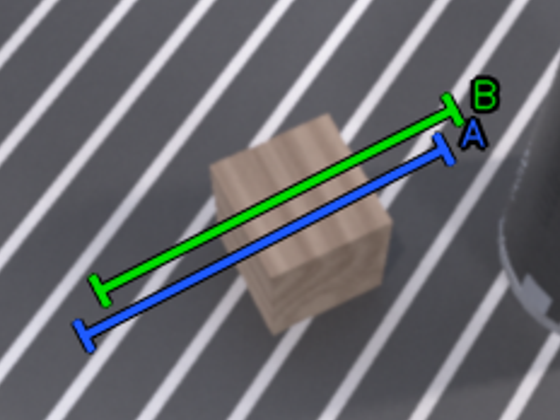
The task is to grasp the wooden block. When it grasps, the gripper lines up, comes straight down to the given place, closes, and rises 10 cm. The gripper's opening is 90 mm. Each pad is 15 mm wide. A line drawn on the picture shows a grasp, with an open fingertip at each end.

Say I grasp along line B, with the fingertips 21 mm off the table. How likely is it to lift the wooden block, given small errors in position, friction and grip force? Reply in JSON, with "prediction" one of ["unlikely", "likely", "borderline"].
{"prediction": "likely"}
